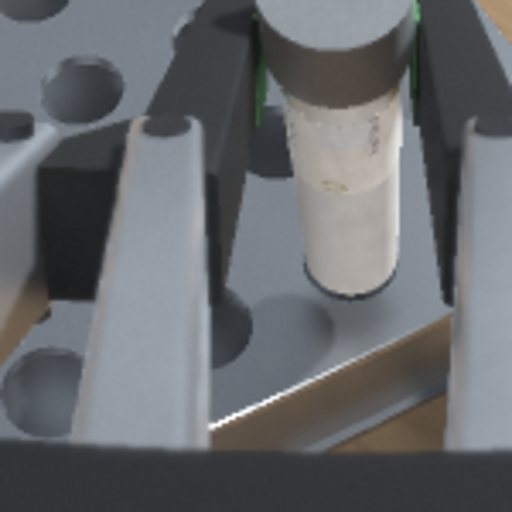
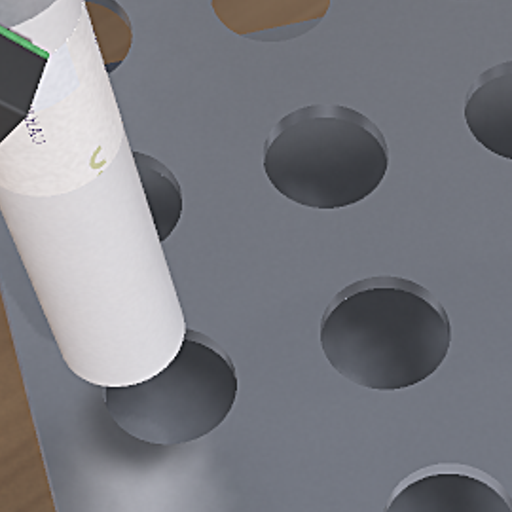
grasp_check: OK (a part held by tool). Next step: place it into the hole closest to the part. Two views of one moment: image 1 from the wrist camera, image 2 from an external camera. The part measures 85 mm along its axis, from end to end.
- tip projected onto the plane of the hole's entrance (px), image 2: (131, 378)
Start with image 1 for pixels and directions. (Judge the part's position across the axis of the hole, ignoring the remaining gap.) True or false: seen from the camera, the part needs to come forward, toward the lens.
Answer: False
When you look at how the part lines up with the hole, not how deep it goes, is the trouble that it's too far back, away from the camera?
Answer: No
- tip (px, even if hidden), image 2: (123, 336)
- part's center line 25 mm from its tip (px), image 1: (347, 194)
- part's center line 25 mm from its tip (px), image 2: (82, 224)
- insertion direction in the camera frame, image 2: [-0.05, 0.44, 0.90]
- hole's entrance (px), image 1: (350, 258)
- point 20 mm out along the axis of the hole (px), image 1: (350, 203)
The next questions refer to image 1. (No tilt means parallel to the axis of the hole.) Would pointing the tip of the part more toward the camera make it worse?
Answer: No
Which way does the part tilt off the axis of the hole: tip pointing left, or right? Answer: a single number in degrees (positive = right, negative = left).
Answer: 1
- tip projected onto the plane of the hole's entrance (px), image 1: (351, 283)
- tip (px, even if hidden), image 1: (351, 253)
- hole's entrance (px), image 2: (170, 384)
